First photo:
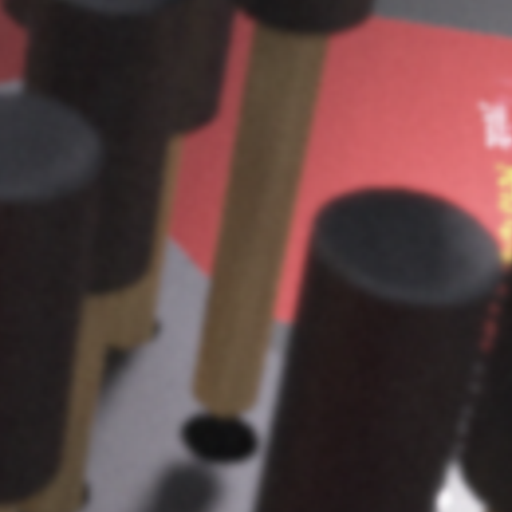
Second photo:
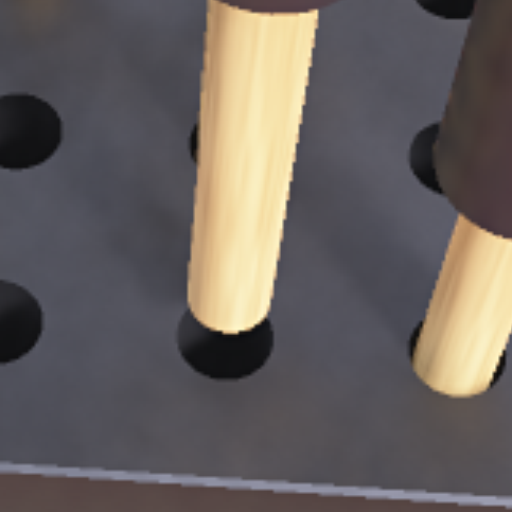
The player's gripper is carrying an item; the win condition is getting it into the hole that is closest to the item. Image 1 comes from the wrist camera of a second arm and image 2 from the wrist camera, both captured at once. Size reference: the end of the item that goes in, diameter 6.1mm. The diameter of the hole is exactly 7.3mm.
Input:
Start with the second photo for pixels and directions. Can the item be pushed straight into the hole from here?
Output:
Yes. It's lined up and straight, so slide it straight in.
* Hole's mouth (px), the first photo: (220, 437)
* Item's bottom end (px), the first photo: (224, 392)
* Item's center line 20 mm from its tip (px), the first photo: (259, 205)
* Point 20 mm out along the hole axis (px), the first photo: (254, 256)
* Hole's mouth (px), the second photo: (225, 337)
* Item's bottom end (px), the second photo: (229, 295)
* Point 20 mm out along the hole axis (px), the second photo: (243, 191)
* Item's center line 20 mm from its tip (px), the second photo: (248, 137)
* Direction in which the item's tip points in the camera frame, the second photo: [0.00, 0.44, 0.90]
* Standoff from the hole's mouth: 5.4 mm
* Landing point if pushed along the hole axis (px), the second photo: (224, 331)
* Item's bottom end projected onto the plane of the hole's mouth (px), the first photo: (215, 439)
